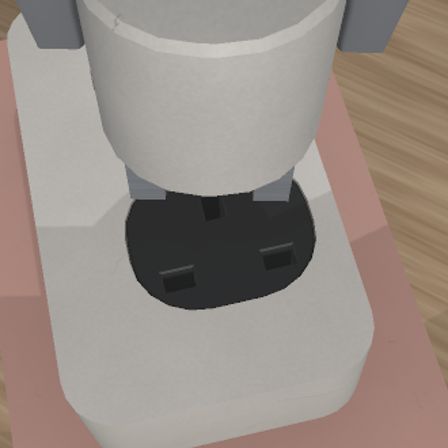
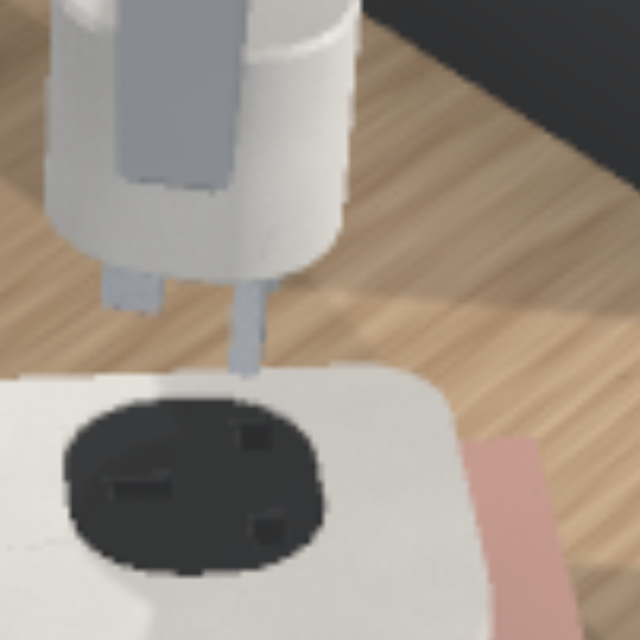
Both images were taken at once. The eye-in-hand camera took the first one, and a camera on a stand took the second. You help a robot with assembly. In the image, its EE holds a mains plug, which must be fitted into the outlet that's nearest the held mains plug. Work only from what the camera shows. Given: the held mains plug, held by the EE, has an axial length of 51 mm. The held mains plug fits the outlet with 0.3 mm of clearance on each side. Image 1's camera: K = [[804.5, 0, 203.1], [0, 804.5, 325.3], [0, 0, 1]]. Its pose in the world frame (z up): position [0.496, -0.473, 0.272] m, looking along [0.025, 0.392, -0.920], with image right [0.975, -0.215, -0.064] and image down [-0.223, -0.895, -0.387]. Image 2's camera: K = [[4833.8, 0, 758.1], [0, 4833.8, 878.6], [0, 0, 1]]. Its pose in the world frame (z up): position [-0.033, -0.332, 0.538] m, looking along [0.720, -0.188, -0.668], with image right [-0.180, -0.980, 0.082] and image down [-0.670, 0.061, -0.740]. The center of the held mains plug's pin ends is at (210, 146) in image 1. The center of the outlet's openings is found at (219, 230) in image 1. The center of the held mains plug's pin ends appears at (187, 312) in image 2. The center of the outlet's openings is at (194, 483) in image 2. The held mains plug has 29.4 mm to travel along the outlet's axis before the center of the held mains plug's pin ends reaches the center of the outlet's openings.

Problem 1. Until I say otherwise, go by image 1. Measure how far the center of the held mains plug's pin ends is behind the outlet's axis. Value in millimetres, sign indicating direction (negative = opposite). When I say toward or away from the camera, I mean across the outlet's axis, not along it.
1.1
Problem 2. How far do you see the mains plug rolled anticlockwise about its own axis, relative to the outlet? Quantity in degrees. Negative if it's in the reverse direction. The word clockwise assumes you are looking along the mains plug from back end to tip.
-13.6
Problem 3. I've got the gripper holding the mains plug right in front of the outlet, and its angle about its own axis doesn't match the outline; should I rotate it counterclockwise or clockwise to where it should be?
Rotate it 13.6° counterclockwise.
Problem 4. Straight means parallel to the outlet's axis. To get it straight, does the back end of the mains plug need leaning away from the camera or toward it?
Away from the camera
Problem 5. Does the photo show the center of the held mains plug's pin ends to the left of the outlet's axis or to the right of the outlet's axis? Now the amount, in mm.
0.2 mm left
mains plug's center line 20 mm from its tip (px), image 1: (210, 77)
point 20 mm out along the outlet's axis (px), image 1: (214, 179)
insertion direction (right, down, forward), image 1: [0.06, 0.39, 0.92]
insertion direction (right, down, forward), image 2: [-0.08, 0.74, 0.67]
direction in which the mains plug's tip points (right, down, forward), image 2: [-0.13, 0.77, 0.62]
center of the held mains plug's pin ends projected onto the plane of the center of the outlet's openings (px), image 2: (186, 483)
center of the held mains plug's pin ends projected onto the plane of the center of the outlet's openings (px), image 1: (218, 226)
